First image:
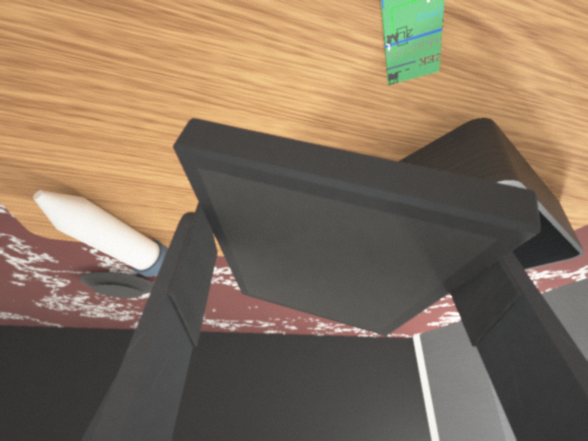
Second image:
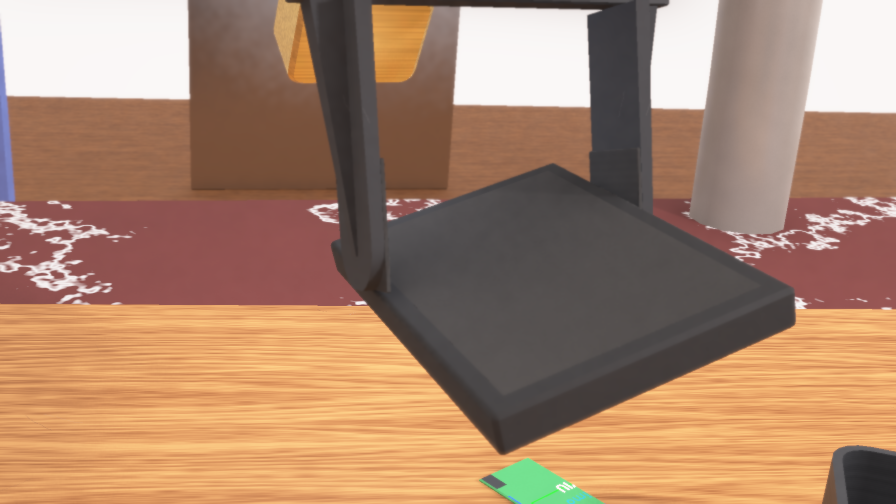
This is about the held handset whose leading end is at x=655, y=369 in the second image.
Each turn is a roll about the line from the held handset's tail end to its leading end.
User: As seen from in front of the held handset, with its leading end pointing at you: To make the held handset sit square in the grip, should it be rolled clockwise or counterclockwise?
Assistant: clockwise
